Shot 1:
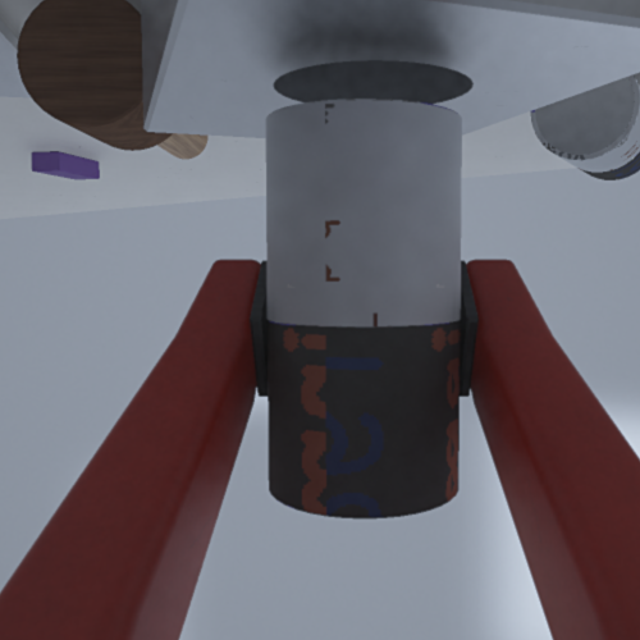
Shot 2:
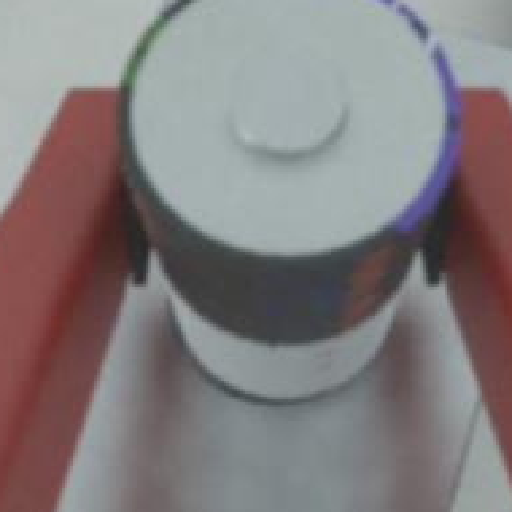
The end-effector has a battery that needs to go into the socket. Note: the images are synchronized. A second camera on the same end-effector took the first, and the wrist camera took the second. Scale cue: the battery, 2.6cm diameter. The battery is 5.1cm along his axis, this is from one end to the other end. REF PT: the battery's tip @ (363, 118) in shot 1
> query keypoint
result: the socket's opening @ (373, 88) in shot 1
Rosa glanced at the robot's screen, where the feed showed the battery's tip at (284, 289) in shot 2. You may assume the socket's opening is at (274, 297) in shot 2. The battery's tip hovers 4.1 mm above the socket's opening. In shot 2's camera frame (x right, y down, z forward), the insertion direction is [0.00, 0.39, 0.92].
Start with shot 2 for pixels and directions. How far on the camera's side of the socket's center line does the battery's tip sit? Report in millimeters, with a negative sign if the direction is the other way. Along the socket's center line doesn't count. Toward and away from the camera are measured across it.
0.1
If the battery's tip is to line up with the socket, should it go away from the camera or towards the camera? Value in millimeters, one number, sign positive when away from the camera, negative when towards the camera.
0.1
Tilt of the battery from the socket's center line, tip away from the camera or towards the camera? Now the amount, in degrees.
0°
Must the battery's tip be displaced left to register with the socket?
Yes
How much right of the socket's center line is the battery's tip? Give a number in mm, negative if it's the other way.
1.2
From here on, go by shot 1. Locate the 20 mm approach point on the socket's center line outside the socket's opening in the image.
(372, 238)
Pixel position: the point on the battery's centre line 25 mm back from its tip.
(363, 306)
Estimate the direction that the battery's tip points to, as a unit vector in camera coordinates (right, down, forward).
[0.00, -1.00, -0.06]
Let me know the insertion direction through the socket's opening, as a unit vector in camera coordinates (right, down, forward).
[0.00, -1.00, -0.06]
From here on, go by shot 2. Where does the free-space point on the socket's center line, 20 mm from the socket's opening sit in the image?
(273, 246)
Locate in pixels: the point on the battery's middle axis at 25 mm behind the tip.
(285, 218)
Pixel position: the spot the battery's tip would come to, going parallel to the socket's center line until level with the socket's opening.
(284, 298)
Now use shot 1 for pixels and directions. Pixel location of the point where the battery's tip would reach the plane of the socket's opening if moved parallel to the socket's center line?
(363, 87)
